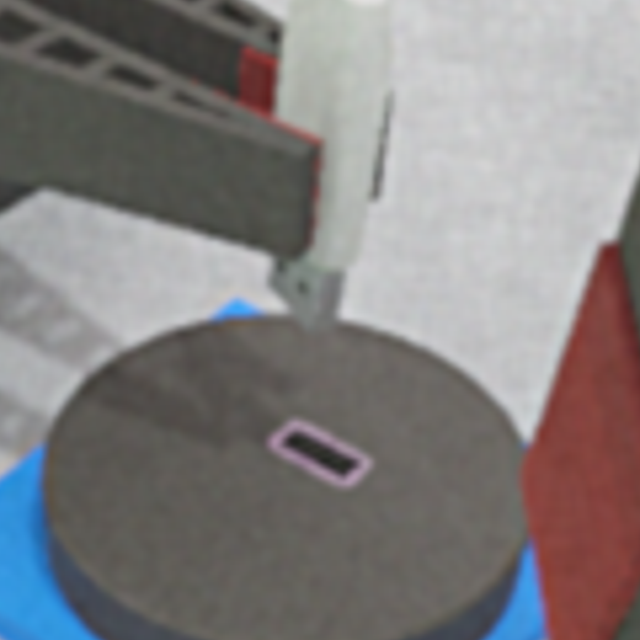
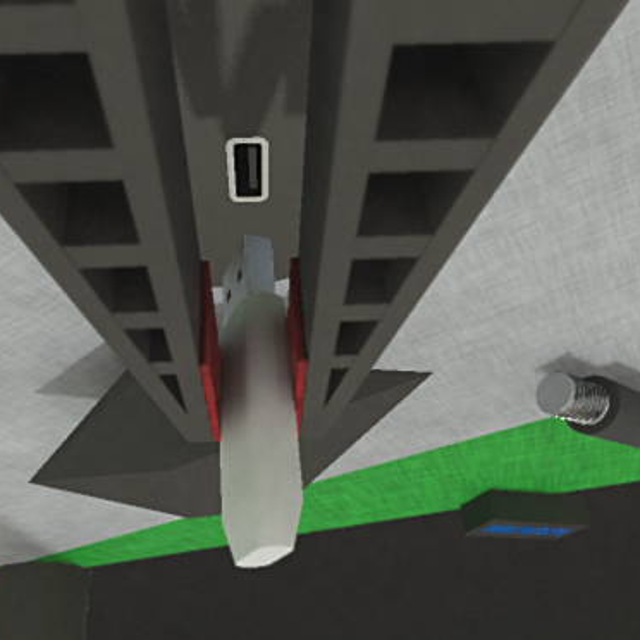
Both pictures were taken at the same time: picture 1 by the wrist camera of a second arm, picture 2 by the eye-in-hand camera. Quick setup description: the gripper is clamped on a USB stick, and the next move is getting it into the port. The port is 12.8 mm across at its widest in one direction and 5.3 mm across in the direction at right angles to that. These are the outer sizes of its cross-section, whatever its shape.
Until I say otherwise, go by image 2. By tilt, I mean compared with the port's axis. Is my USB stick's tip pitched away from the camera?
No.
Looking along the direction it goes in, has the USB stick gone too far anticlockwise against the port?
No
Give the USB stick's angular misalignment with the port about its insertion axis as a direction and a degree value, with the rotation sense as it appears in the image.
clockwise 21 deg
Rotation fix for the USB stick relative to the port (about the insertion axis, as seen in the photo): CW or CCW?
CCW
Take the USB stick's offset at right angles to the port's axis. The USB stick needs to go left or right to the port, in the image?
Right
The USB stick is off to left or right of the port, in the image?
Left
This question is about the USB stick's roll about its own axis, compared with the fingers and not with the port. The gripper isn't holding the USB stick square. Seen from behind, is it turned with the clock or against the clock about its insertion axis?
It's turned with the clock.
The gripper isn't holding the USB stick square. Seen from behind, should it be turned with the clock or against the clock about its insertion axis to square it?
It should be turned against the clock.
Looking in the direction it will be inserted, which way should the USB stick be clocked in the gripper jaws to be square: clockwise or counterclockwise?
Counterclockwise
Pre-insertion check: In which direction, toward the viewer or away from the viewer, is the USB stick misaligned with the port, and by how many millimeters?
Toward the viewer, 5 mm
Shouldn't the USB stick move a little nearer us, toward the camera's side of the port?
No
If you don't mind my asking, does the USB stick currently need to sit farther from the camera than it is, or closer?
farther
